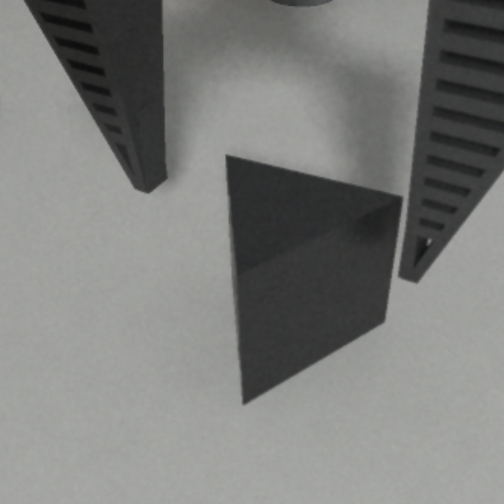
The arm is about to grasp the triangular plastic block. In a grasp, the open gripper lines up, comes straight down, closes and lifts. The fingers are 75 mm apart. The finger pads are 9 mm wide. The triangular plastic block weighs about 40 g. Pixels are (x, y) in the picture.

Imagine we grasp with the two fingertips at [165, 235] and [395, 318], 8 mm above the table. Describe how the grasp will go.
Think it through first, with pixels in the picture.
Way in: clear.
The fingers overlap it by 35 mm from their tips.
Width at the pads: 45 mm
Once gripped, the pads press on it head-on.
Weight: about 40 g
Center of mass: [288, 272], 13 mm horizontally from the middle of where it's gripped
The pads can hold that.
Answer: It's held firmly, and lifts cleanly.
